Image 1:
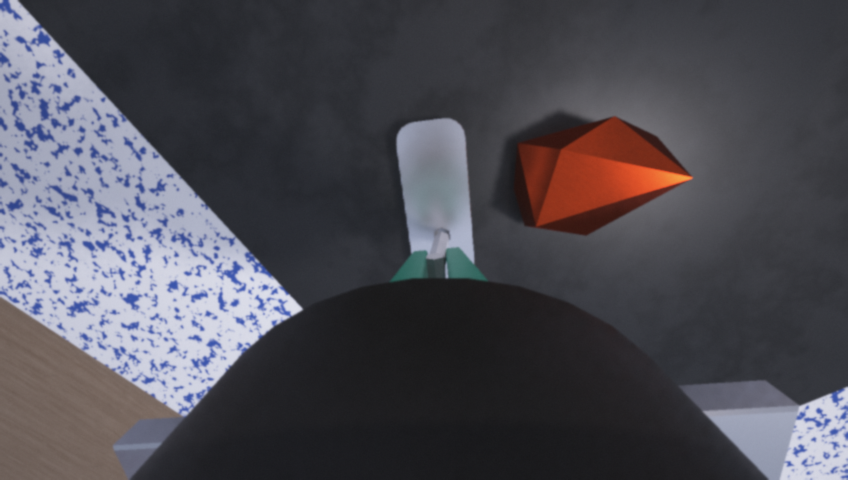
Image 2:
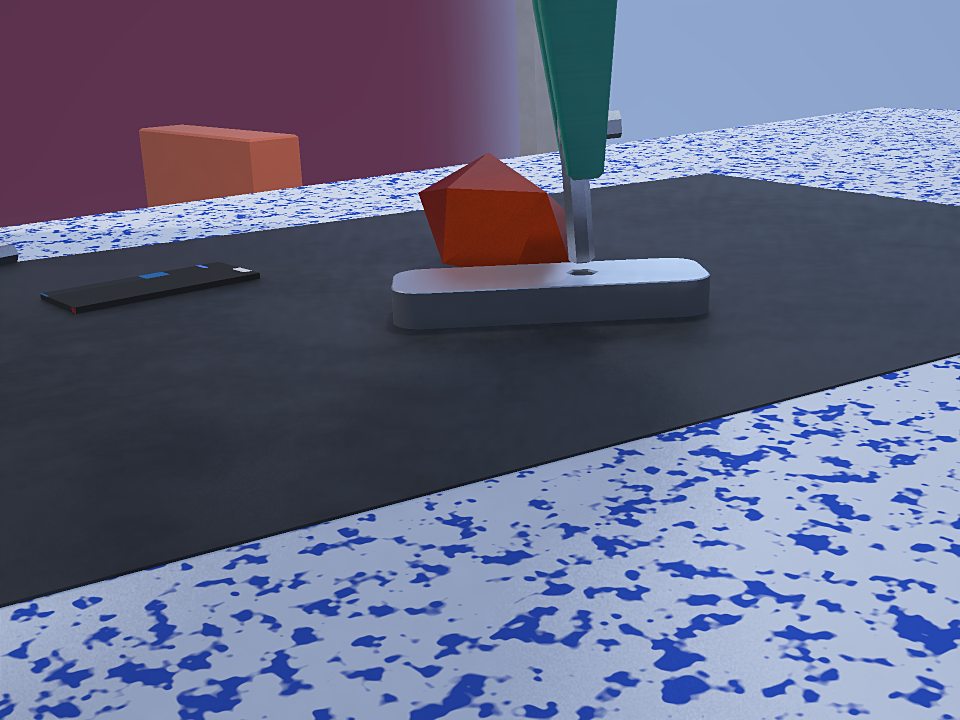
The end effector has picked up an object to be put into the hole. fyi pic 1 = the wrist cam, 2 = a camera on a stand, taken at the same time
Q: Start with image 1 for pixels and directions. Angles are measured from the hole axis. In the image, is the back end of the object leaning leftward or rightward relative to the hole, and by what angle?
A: Leftward, 5°

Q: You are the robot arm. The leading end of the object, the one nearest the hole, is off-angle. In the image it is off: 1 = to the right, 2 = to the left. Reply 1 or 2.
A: 1

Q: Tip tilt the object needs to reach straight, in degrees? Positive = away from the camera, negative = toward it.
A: -4°

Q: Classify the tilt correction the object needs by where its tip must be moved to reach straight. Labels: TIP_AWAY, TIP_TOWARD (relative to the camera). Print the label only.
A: TIP_TOWARD
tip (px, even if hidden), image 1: [442, 238]
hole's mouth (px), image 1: [442, 236]
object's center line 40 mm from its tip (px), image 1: [436, 264]
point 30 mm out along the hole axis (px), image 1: [443, 257]
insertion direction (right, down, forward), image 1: [0.03, -0.33, 0.94]
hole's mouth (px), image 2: [582, 272]
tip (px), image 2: [581, 260]
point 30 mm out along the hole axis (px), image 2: [580, 175]
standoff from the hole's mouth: 4 mm
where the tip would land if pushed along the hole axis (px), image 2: [582, 272]
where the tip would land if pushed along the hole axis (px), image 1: [442, 236]

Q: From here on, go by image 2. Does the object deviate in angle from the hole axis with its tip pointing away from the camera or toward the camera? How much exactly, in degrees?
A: away, 5 degrees

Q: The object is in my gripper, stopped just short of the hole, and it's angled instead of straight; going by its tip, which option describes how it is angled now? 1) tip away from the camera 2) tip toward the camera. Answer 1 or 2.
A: 1

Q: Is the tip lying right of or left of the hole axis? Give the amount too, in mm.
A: 0 mm
